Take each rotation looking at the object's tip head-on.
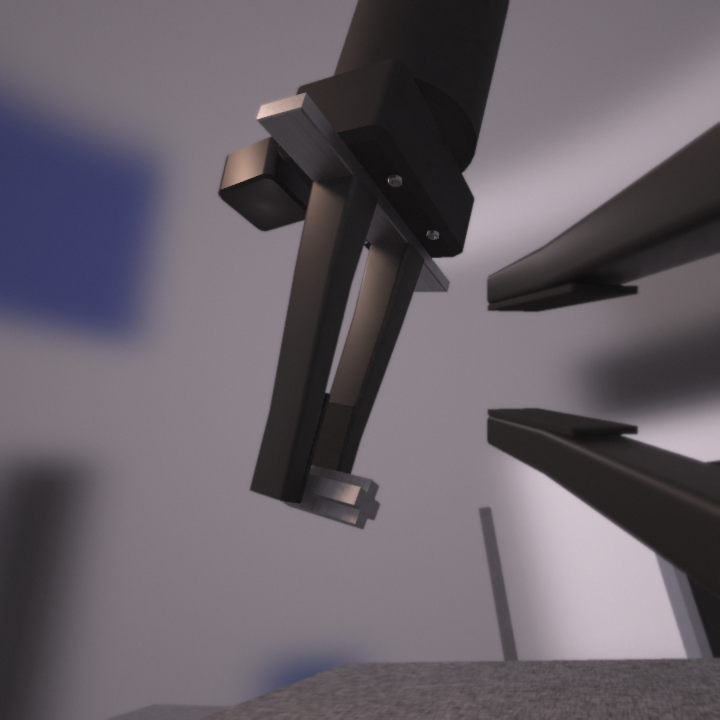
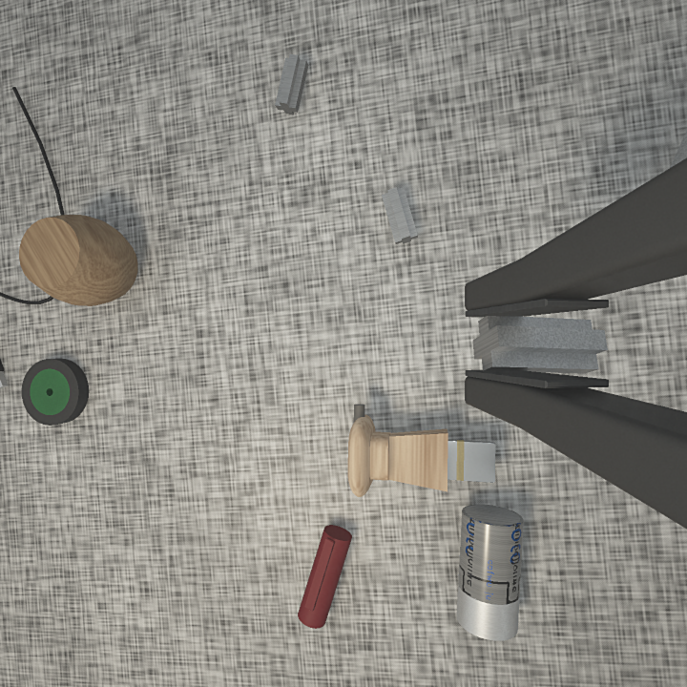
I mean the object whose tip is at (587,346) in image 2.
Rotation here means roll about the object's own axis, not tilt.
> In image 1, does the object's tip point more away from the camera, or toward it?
toward

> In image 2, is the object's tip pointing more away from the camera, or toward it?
away

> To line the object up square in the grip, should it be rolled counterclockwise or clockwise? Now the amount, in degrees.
15 degrees counterclockwise

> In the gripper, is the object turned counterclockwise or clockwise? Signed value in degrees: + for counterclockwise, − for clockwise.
-15
